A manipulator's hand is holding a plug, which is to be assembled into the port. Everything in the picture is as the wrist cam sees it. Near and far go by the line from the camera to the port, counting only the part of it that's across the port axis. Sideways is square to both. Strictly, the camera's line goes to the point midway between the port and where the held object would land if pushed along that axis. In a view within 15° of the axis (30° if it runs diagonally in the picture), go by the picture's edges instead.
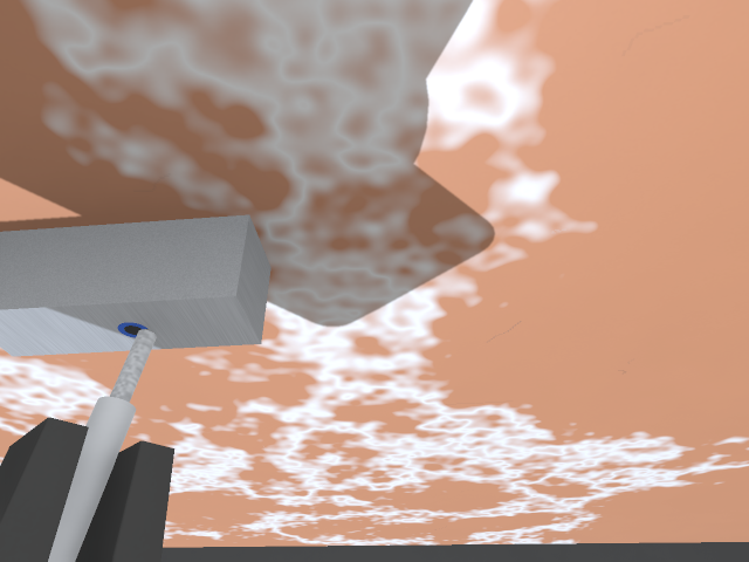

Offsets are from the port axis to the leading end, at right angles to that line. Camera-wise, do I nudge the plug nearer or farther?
farther

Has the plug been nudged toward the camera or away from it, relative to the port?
Toward it

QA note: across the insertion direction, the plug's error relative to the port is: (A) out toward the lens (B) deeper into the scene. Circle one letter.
A

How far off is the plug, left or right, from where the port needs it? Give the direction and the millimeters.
3.1 mm right

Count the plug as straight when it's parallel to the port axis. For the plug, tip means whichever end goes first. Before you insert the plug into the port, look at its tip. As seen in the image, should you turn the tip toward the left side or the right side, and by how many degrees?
The left side, 7 degrees

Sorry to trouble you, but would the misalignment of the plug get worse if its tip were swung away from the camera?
Yes
